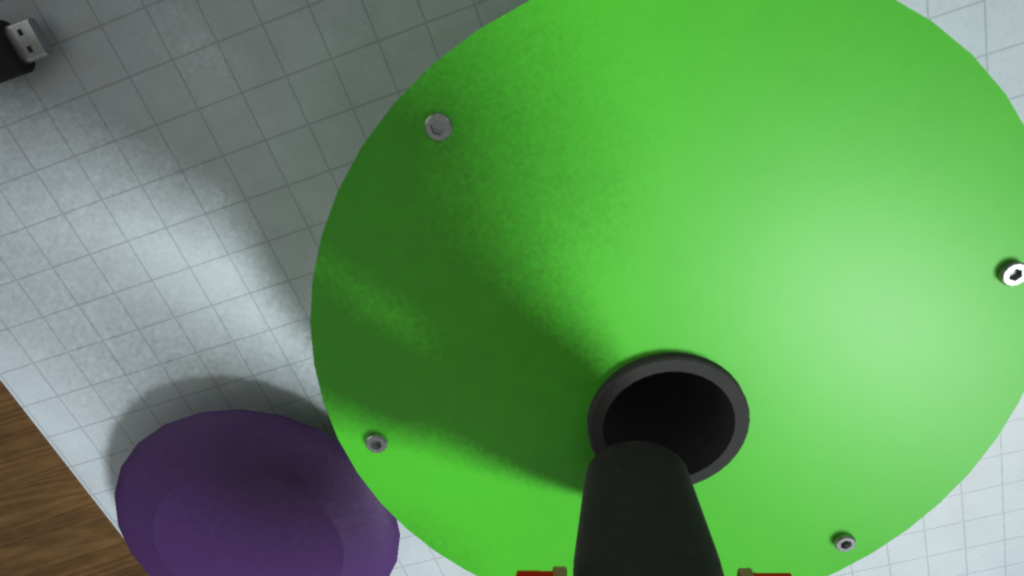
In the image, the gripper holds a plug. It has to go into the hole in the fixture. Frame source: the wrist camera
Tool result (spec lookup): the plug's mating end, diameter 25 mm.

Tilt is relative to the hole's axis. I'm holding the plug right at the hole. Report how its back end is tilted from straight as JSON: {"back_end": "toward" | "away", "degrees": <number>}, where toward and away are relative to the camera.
{"back_end": "away", "degrees": 2}
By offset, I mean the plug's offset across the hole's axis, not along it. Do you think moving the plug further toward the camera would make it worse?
No
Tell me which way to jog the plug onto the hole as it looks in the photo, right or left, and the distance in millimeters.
Right, 8.9 millimeters
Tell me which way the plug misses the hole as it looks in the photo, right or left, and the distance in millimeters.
Left, 8.9 millimeters
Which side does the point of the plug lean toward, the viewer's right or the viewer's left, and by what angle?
The viewer's right, 5°
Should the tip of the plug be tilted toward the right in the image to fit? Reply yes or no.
no
